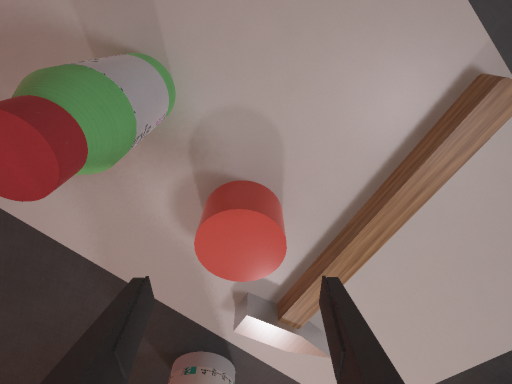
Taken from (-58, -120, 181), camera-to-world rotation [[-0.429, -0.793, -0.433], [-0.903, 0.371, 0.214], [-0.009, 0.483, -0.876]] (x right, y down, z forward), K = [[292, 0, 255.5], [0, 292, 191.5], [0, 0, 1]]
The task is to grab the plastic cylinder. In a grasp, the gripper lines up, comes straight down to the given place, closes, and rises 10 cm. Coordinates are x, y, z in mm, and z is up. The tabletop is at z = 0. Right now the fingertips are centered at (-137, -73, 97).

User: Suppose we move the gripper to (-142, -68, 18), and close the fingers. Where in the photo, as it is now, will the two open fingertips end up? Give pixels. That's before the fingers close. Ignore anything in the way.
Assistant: (189, 203) and (293, 202)

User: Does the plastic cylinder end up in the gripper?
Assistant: Yes

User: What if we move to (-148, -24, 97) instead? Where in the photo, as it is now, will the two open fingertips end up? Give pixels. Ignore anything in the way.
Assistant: (78, 336) and (226, 336)

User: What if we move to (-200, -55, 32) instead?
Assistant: (212, 283) and (309, 283)
